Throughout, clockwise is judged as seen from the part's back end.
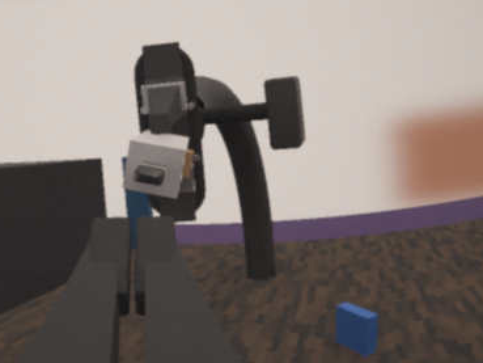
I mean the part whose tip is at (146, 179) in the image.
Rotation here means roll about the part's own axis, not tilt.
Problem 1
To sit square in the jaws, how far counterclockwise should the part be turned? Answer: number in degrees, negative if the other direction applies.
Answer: -15
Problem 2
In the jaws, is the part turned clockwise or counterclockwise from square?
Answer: Counterclockwise
